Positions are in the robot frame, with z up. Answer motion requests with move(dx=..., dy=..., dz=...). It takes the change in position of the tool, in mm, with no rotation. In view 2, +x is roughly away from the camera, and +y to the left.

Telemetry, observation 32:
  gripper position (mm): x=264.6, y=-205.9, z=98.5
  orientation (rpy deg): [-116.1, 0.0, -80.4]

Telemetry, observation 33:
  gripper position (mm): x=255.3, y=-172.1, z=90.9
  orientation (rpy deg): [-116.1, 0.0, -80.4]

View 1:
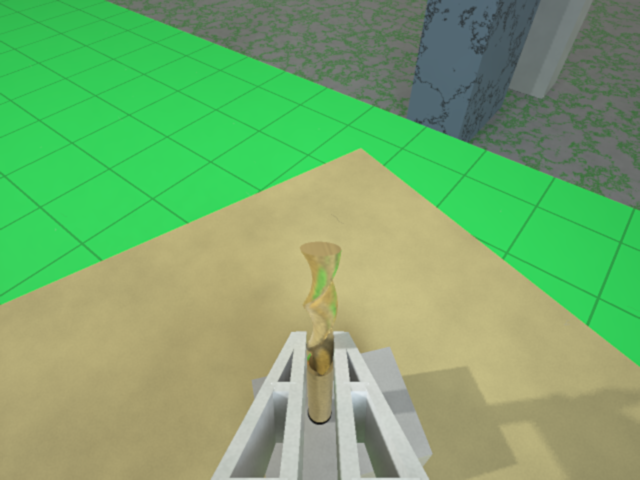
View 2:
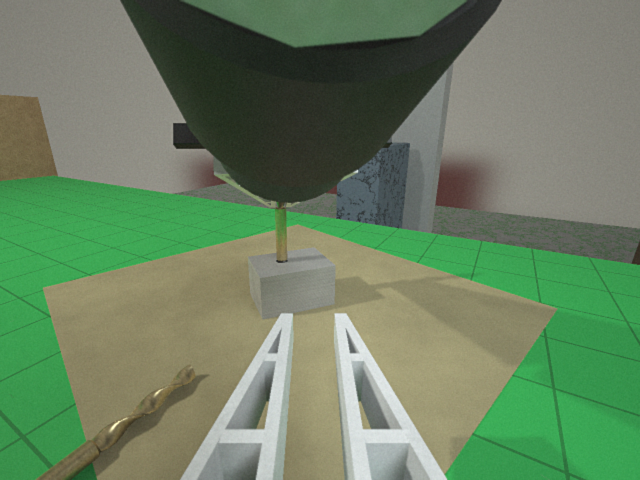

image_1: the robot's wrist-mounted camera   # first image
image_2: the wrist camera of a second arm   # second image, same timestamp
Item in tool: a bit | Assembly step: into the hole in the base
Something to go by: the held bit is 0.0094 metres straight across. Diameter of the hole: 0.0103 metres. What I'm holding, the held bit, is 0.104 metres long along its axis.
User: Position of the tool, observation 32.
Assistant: x=264.6, y=-205.9, z=98.5
